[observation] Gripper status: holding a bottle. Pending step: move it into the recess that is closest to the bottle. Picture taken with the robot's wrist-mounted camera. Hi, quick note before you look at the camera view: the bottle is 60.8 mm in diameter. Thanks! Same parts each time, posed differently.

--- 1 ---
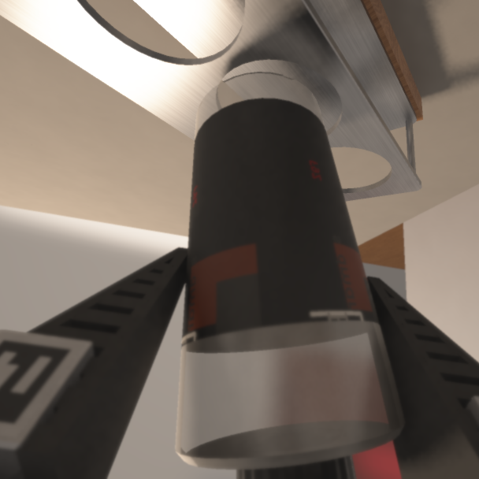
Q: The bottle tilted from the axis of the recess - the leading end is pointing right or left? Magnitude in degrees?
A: left, 12°
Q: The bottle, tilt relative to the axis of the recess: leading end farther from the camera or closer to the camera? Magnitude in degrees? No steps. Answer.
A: farther, 11°

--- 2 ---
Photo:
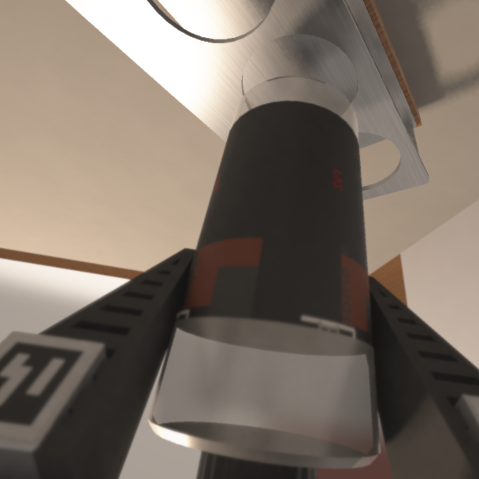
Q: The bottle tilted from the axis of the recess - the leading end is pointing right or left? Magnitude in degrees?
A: 0°
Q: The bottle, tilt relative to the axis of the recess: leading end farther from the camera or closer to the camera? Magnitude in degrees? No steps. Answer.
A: 0°

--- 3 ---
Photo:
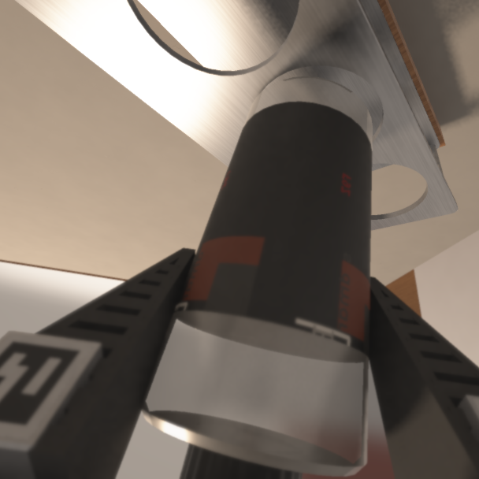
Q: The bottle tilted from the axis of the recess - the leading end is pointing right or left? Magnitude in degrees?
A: right, 5°
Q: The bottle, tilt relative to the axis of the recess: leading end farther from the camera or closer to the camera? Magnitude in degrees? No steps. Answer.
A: 0°

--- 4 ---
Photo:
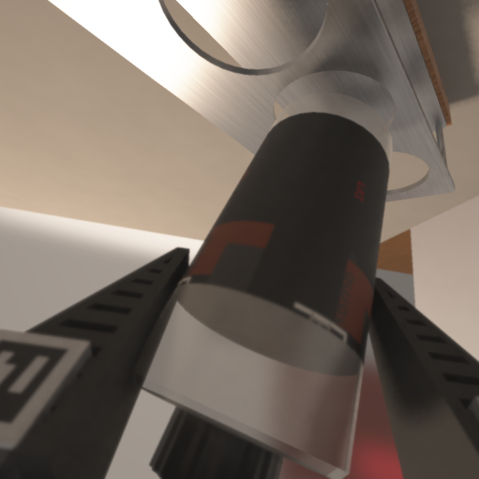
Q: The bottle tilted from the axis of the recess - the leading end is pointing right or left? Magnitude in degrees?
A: right, 10°
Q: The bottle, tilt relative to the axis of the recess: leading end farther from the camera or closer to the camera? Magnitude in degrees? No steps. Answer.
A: farther, 17°

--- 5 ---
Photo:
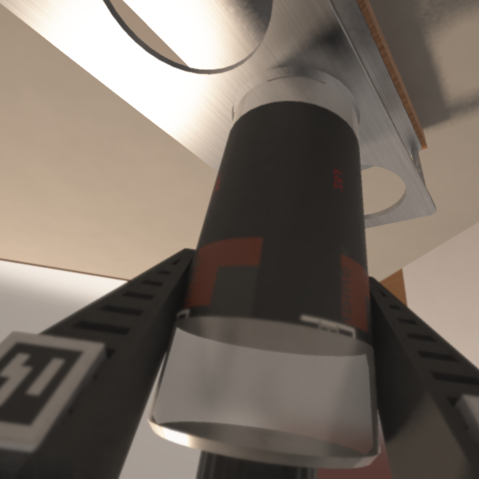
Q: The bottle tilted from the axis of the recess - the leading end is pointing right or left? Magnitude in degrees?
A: 0°
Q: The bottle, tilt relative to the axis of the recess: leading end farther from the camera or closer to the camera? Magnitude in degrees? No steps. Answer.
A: 0°

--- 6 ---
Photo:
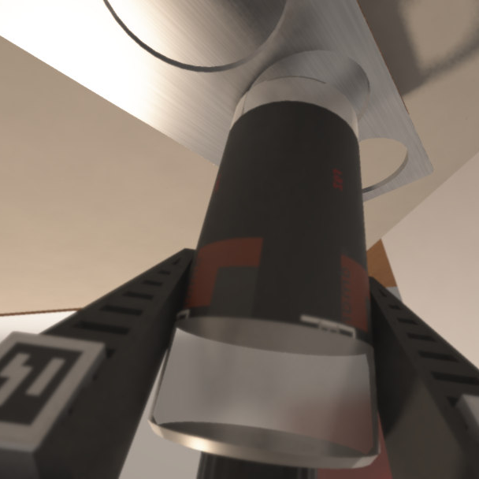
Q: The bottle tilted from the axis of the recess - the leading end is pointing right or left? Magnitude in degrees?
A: right, 12°
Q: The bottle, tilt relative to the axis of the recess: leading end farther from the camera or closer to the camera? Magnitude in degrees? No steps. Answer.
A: farther, 5°

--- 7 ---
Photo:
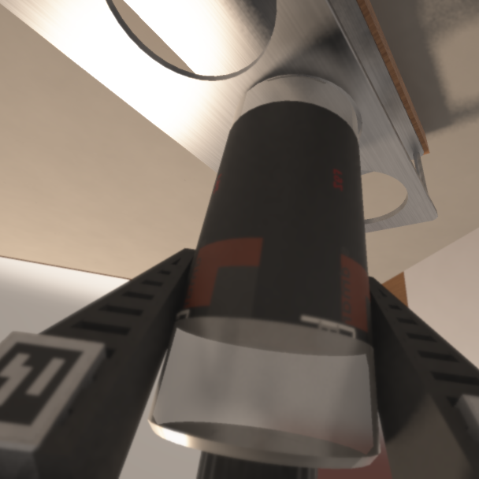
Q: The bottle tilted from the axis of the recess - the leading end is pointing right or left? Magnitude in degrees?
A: left, 1°
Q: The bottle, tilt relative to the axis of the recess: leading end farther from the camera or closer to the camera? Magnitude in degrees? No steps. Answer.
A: 0°

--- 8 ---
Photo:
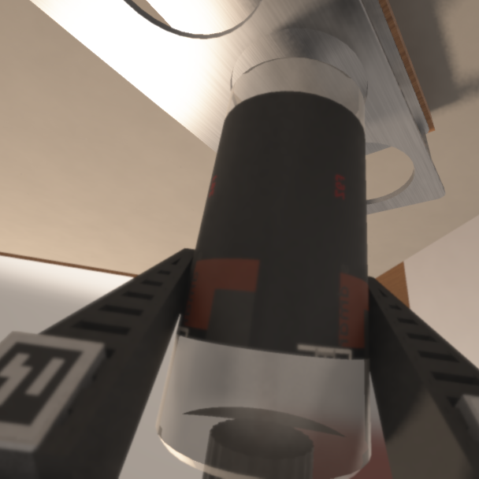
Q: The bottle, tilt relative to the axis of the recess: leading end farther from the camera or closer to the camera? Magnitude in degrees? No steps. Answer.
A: closer, 9°
